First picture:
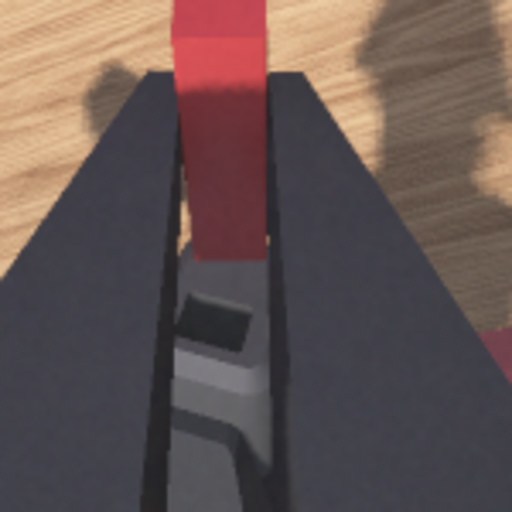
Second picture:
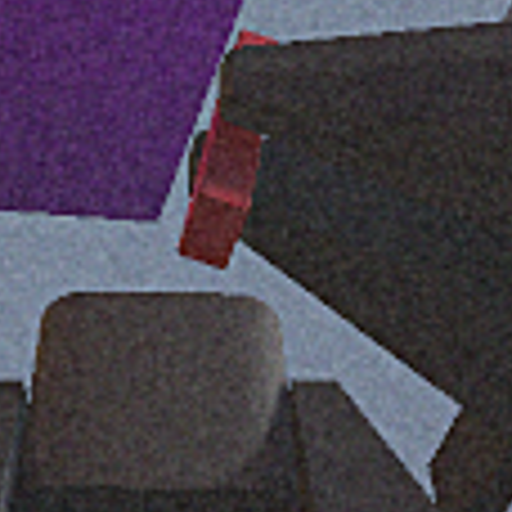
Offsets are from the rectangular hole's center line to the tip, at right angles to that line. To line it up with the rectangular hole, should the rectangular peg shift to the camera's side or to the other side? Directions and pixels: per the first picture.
the other side
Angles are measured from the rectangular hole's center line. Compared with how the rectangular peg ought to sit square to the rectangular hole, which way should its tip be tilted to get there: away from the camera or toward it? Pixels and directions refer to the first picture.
Toward it
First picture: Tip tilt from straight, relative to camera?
9.4° away from the camera.
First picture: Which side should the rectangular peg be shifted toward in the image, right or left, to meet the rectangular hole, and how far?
Left, 3 mm
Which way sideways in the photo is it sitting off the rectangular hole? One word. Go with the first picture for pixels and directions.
right
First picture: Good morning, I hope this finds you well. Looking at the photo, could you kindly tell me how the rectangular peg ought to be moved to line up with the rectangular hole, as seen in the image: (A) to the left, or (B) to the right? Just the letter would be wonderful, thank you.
A
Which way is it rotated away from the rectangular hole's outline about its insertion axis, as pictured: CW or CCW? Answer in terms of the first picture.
CCW
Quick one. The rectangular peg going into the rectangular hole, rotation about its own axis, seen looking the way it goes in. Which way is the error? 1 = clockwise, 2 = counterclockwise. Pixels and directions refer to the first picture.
2
